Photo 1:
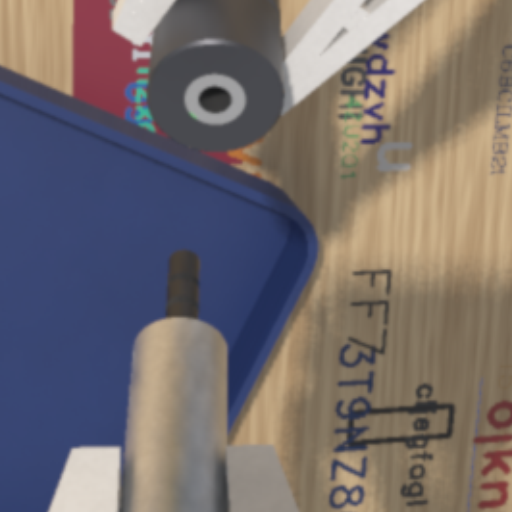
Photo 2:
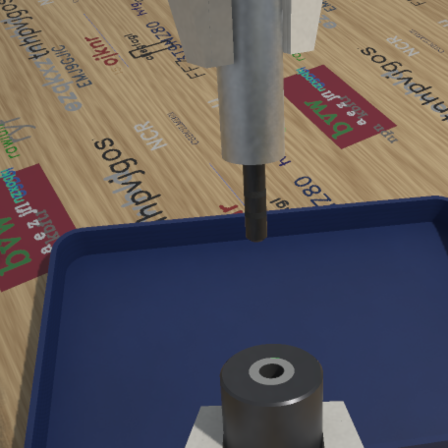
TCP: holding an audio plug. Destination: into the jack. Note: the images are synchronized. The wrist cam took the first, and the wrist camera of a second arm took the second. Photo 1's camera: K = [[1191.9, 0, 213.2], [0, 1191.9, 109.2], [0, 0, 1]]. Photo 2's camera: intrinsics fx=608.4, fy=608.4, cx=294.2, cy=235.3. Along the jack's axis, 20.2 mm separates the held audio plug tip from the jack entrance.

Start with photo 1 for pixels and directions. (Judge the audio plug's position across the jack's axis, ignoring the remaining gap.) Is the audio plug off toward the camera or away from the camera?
away from the camera

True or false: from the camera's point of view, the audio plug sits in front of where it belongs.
False

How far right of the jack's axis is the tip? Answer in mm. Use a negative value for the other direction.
-2.7

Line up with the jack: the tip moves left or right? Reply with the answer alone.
Right

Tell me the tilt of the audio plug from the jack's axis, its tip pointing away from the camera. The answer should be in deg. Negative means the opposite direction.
0

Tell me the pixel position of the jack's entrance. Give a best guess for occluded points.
(215, 99)

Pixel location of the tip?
(184, 258)

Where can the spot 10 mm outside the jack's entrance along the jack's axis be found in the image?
(213, 149)

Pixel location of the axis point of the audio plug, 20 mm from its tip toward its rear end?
(178, 396)

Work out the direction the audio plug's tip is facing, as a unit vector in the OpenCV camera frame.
[0.01, -0.58, 0.82]

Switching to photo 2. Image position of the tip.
(256, 239)

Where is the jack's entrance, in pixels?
(271, 371)

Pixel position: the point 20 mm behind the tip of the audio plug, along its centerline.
(251, 116)

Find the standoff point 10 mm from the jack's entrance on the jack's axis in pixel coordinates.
(270, 318)

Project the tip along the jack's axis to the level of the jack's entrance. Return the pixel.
(260, 344)

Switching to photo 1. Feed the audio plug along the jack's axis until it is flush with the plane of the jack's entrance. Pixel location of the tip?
(191, 147)
